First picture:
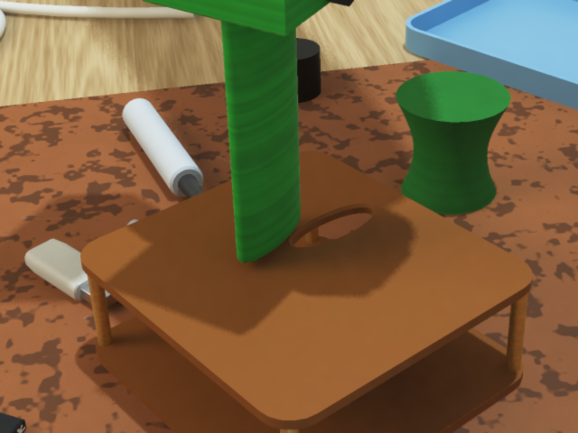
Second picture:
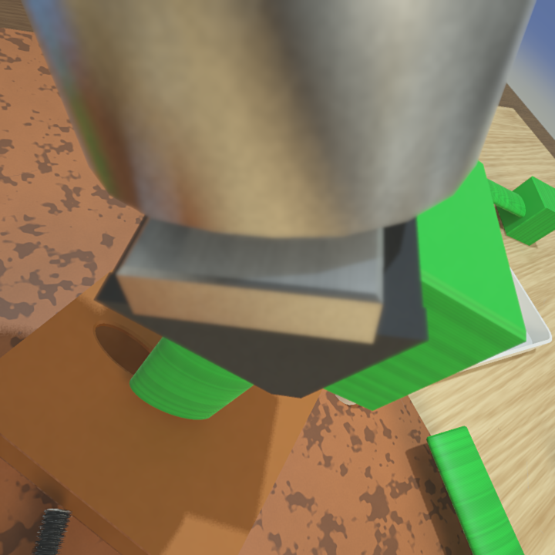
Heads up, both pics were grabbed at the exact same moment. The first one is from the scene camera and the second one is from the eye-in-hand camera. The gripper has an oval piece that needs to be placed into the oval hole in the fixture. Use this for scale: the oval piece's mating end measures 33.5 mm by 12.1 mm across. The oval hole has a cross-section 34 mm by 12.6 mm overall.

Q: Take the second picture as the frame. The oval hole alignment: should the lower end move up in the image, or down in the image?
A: up
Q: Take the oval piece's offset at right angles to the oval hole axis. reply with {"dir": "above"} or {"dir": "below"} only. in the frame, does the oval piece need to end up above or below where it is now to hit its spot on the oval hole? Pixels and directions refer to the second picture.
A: {"dir": "above"}
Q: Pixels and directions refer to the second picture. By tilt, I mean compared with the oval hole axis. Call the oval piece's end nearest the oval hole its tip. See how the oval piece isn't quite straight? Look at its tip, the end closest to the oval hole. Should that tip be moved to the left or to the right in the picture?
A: Right
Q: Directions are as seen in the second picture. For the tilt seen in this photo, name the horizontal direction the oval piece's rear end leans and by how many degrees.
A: Right, 2.4°
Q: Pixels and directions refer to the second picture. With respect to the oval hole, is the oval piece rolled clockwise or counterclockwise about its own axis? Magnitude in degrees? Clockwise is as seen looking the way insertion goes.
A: 18.9° counterclockwise
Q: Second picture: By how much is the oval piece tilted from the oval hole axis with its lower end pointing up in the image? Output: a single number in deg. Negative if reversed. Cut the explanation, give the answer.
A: -1.5
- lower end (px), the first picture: [269, 236]
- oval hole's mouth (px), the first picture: [333, 224]
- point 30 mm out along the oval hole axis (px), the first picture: [331, 145]
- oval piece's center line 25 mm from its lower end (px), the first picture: [266, 171]
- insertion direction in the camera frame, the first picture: [0.04, 0.84, 0.54]
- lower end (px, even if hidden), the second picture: [171, 398]
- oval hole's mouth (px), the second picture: [132, 352]
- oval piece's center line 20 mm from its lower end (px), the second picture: [190, 379]
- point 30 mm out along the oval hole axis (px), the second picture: [151, 318]
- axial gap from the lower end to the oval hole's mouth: 2.9 mm
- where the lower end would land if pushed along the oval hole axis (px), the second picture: [169, 400]
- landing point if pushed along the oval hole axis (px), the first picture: [270, 244]
